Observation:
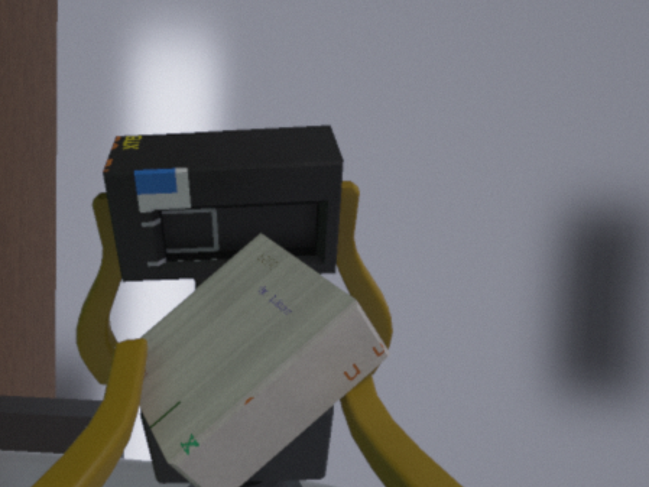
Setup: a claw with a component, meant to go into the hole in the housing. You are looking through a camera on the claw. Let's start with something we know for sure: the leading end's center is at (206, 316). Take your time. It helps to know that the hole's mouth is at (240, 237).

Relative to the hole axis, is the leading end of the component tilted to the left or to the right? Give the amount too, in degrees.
22.8 degrees left

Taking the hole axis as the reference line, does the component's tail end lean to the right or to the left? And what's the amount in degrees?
22.8 degrees right

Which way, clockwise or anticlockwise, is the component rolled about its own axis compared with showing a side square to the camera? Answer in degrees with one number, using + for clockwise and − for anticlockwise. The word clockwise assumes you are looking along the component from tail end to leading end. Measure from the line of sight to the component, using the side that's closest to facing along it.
0.3

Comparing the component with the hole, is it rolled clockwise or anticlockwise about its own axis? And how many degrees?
29.7 degrees anticlockwise

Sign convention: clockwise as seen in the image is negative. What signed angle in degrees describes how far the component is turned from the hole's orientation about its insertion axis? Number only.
29.7

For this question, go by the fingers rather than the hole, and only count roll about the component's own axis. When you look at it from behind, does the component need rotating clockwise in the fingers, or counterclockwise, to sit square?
clockwise

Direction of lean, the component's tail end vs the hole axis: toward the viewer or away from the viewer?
Toward
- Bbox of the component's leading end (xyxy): [119, 237, 287, 391]
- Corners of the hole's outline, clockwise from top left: (158, 214), (320, 207), (317, 259), (165, 265)
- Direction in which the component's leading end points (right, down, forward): [-0.37, -0.40, 0.84]

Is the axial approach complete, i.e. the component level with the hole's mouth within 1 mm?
No
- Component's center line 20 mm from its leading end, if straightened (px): (203, 375)
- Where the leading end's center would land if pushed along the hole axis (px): (209, 238)
